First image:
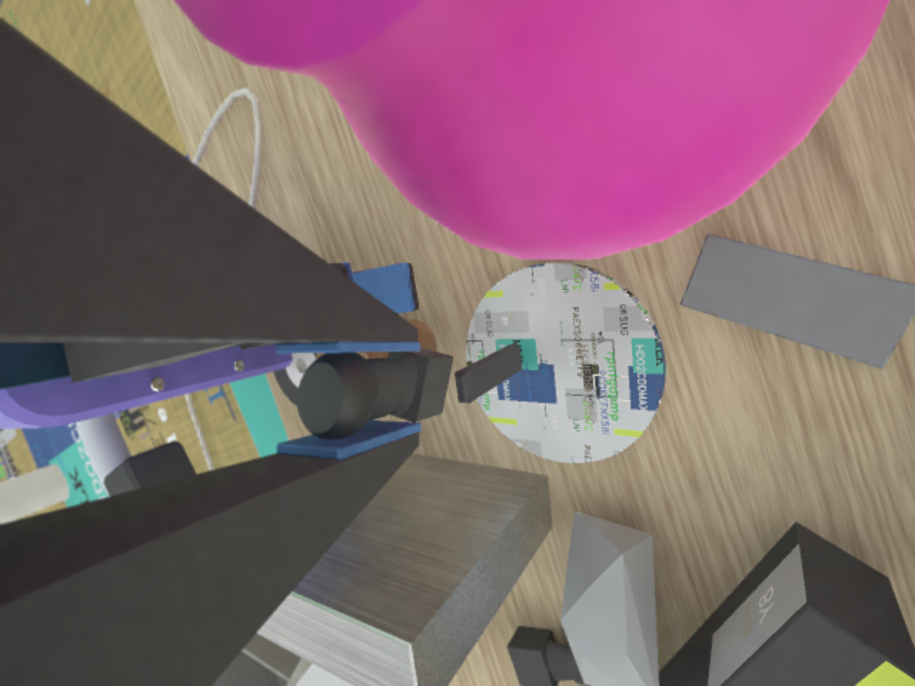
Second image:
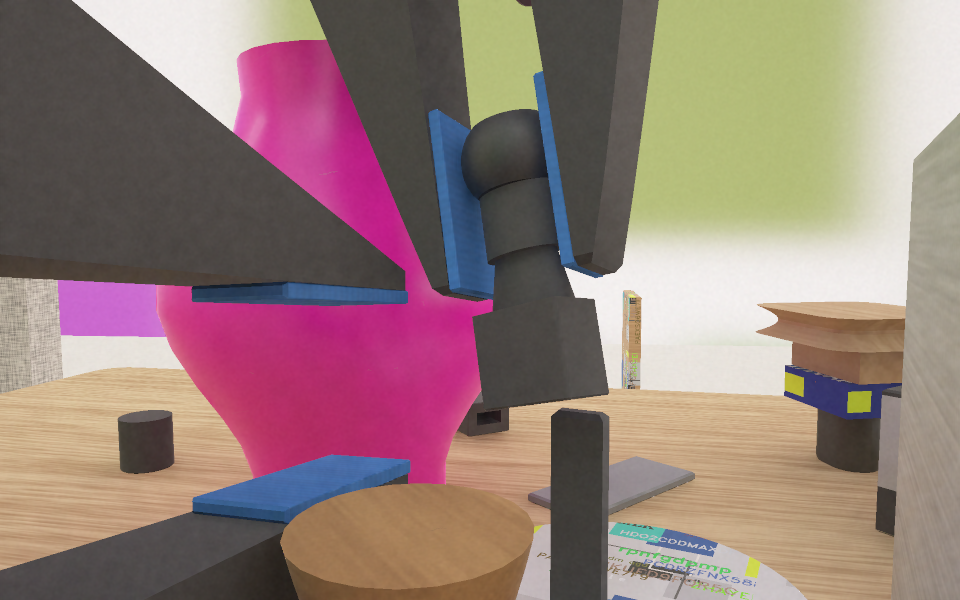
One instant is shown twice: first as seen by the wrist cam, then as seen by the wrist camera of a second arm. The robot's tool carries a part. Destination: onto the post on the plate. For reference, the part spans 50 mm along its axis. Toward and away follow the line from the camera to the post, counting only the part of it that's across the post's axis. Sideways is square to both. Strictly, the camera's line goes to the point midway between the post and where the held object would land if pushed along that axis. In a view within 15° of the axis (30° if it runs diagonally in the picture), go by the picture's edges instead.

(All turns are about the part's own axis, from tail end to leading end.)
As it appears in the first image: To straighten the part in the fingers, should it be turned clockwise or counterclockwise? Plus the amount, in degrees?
counterclockwise, 13°
